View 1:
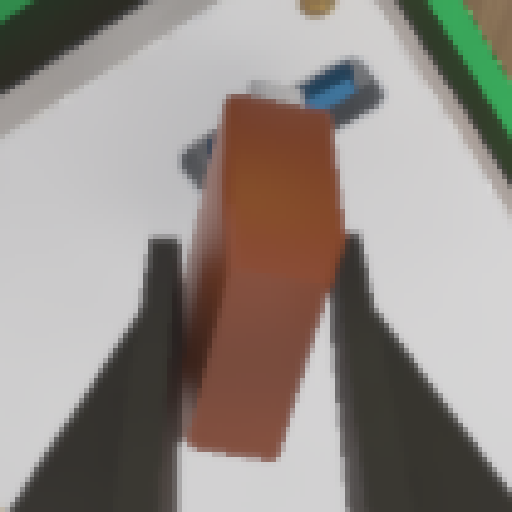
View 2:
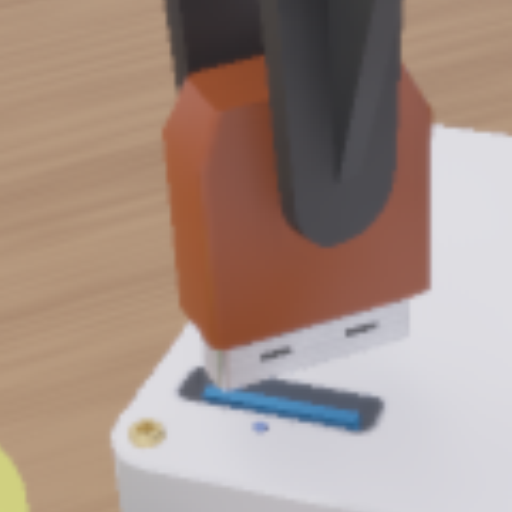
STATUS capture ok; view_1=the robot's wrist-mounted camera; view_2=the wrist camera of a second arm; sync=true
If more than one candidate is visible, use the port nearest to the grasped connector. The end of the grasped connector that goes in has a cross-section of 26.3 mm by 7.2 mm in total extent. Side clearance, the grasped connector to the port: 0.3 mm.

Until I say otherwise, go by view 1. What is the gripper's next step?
Twist the grasped connector 44° clockwise, as seen from its rear end. Shift the grasped connector 3.8 mm right and 2.0 mm toward the camera. Then guide it straight in.

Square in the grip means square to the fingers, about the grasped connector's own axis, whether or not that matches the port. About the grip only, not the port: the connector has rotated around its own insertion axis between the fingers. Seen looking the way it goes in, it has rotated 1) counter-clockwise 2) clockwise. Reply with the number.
2

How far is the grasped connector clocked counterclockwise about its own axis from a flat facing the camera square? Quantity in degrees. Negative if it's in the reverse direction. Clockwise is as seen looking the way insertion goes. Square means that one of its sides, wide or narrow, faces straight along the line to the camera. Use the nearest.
-13
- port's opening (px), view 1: (280, 129)
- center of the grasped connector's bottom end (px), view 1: (251, 177)
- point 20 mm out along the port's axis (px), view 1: (285, 214)
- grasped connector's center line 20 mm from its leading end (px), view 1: (253, 272)
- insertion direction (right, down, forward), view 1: [-0.09, -0.55, 0.83]
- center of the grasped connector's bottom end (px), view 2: (307, 350)
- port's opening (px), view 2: (279, 398)
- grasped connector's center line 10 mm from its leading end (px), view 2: (304, 280)
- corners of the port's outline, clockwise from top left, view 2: (195, 364), (389, 399), (368, 434), (171, 397)
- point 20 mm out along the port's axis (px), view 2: (271, 261)
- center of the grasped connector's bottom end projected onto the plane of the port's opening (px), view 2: (310, 405)
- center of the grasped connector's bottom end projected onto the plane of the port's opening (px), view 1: (251, 144)

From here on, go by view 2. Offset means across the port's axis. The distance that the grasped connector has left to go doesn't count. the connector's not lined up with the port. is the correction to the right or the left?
to the left

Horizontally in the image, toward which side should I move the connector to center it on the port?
The left.
